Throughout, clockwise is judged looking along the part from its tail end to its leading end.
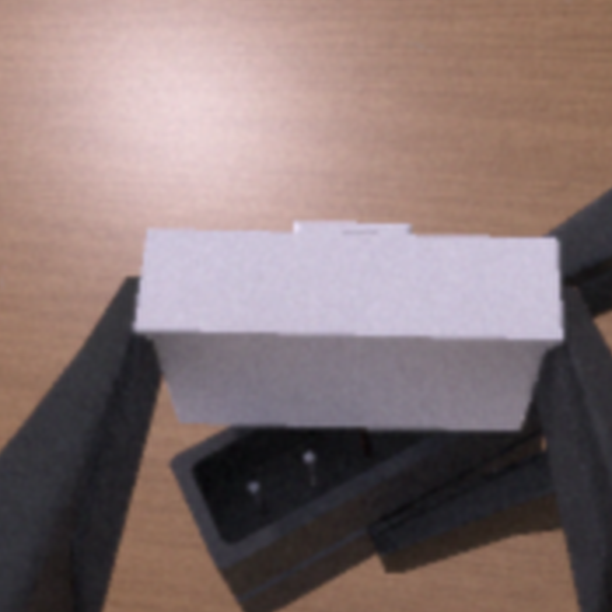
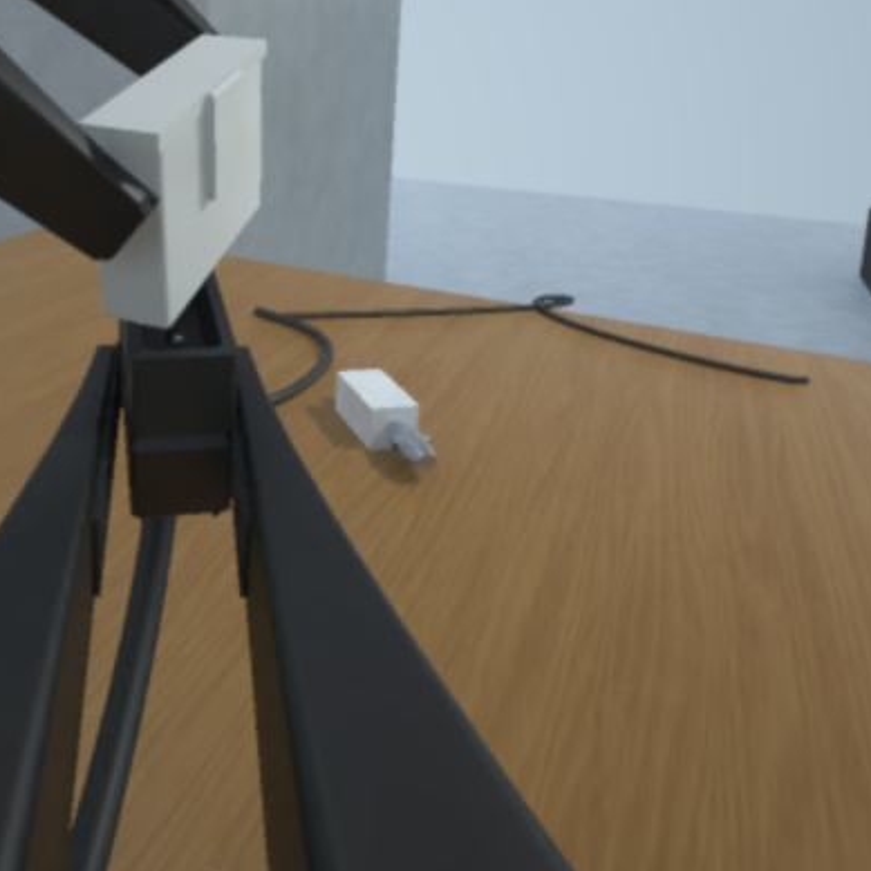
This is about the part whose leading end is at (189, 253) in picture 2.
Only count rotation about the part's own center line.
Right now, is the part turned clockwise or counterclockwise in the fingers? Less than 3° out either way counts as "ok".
ok

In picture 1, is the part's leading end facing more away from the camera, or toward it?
away

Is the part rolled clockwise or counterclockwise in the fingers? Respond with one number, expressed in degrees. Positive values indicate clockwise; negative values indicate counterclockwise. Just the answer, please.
0
